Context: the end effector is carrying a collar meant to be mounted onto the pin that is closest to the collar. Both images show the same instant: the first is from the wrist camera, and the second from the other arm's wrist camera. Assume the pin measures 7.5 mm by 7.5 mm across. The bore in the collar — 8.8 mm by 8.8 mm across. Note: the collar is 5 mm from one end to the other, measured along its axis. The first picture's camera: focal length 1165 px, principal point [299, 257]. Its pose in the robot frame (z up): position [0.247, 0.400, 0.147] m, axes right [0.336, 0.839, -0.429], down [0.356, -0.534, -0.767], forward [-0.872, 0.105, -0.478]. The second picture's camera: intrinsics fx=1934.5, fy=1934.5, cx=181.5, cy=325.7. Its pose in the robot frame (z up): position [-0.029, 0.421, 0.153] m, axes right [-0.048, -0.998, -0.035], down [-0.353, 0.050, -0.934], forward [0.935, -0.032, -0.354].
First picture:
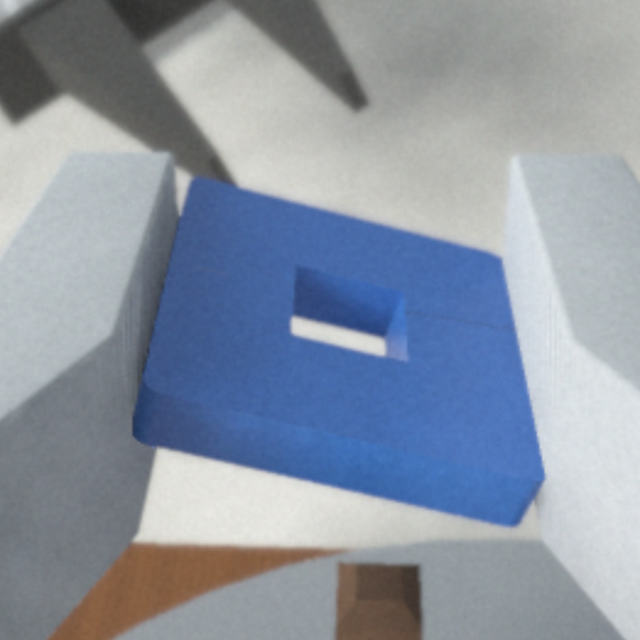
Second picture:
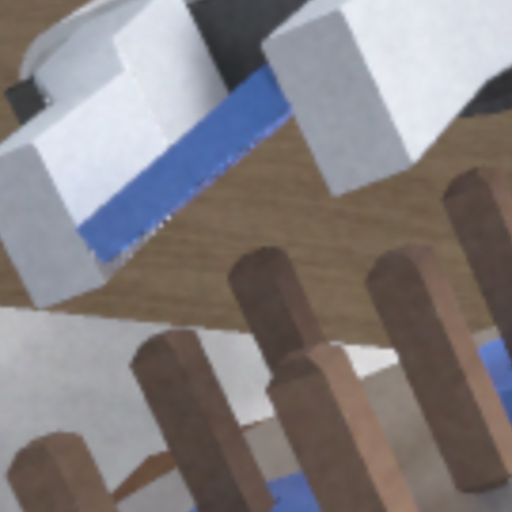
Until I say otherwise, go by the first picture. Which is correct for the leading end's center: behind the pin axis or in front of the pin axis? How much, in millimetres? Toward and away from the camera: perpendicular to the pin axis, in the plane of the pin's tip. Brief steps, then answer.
The first picture: leading end at [331, 360], pin at [379, 582]
The second picture: leading end at [239, 156], pin at [298, 354]
Let g be the gap along the axis, d the offset away from the first picture's camera, and s the offset to the right in the first picture
s ≈ -4.3 mm
In the first picture it looks 16.4 mm out along the axis: 0.66 g + 0.75 d + 0.02 s = 16.4
In the second picture it looks 21.9 mm out along the axis: 0.98 g - 0.18 d + 0.09 s = 21.9
Solving: g = 23.1 mm, d = 1.7 mm
Answer: Behind, 1.7 mm
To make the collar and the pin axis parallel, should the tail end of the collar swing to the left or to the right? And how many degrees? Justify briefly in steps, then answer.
Leading end at [331, 360]
10 mm back along its center line: [370, 258]
If it were straight, that would be at [331, 253]
The difference has a component of 38.7 px to the right
At about 13.7 px/mm, that's 38.7 / 13.7 = 2.8 mm
Its tail end leans asin(2.8 / 10) = 16° that way, so its leading end points to the left
Answer: Left, 16°
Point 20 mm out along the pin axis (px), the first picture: [385, 407]
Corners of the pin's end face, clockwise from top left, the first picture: [356, 564], [402, 565], [403, 601], [356, 600]
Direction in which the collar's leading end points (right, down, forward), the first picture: [-0.27, 0.80, 0.54]
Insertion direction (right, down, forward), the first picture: [0.01, 0.84, 0.55]
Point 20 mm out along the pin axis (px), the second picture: [223, 191]
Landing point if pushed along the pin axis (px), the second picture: [326, 348]
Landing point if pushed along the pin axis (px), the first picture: [331, 566]
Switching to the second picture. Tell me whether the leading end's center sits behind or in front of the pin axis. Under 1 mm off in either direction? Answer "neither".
In front
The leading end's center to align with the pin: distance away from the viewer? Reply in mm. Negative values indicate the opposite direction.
+3.4
